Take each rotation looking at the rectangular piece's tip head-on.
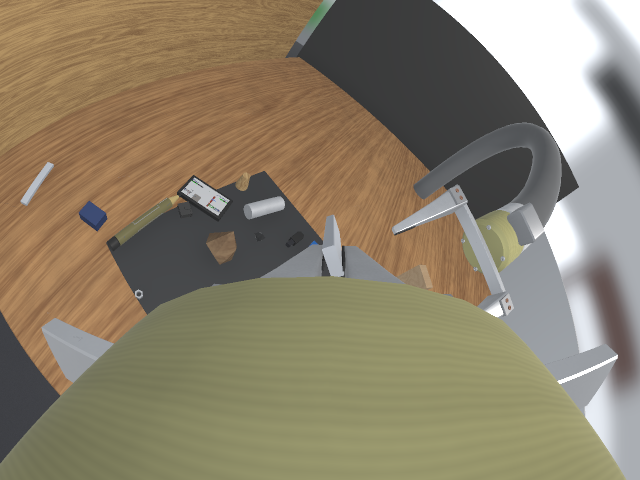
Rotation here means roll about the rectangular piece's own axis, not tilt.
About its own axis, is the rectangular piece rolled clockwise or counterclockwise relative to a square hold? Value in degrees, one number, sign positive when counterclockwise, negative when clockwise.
-20

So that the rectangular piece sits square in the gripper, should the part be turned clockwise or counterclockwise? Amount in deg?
Counterclockwise, 20°
